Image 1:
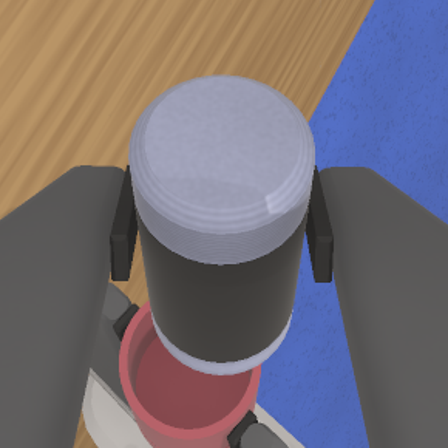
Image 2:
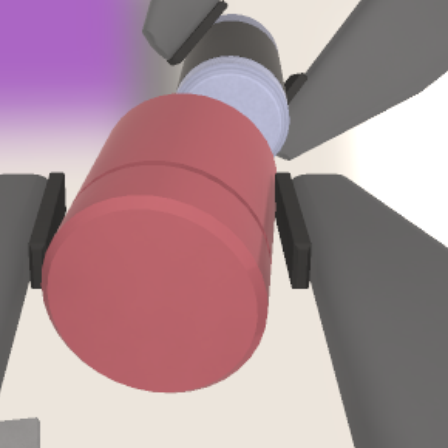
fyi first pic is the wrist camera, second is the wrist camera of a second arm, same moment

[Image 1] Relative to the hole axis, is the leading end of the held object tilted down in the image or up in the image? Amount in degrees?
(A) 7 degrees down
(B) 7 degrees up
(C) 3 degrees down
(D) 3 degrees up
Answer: A
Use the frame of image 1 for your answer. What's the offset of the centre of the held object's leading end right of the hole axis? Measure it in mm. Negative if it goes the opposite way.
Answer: 5.7
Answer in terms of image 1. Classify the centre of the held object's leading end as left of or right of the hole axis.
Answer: Right
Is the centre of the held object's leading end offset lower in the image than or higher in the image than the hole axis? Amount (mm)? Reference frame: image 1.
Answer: Higher, 0.9 mm
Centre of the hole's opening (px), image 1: (190, 357)
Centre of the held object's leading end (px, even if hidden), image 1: (221, 305)
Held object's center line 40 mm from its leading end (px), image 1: (221, 164)
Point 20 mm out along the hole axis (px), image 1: (186, 326)
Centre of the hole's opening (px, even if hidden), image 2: (188, 175)
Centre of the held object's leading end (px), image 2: (229, 123)
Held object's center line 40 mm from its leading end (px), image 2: (232, 63)
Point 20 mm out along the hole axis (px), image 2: (204, 118)
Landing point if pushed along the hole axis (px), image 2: (212, 203)
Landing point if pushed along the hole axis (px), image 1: (221, 352)
